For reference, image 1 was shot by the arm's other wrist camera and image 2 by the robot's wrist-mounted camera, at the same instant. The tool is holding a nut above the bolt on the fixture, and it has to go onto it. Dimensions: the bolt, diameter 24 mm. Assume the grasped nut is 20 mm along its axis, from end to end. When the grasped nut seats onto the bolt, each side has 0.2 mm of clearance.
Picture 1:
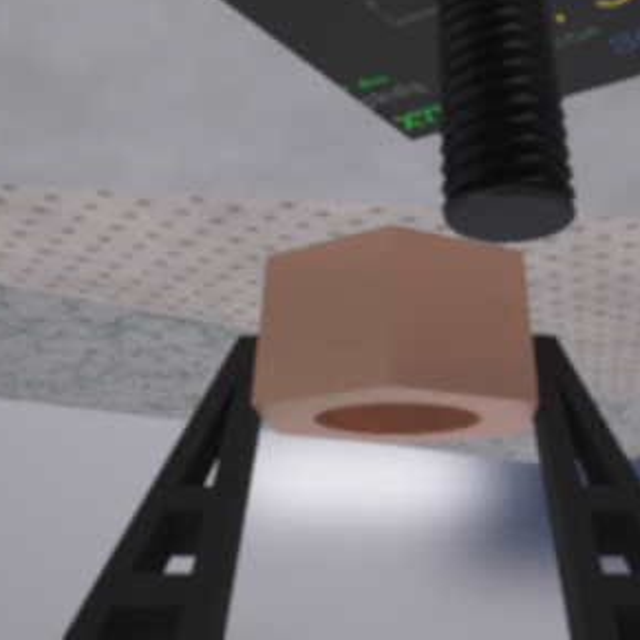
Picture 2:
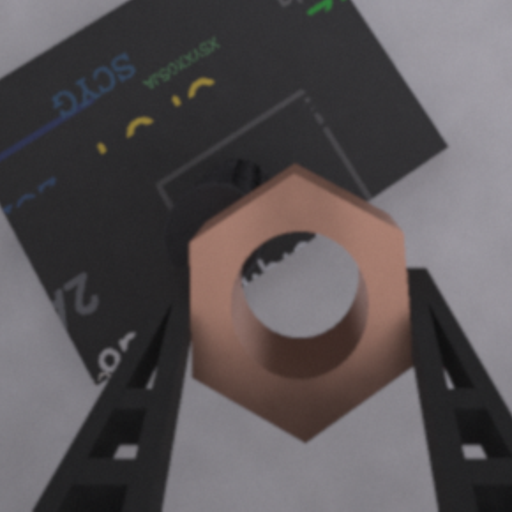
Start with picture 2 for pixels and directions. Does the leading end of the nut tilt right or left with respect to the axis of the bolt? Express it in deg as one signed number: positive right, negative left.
+0.4
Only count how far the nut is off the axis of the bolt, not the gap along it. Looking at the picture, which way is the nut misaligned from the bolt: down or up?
Down
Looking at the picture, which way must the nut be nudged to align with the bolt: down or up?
Up
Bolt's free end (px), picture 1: (509, 220)
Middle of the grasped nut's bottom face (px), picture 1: (397, 276)
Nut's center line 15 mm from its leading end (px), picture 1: (397, 379)
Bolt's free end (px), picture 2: (213, 235)
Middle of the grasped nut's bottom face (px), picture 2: (299, 273)
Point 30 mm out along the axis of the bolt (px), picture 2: (192, 268)
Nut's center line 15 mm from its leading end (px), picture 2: (299, 294)
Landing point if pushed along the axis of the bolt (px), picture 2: (299, 260)
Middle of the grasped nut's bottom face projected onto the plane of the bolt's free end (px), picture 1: (398, 207)
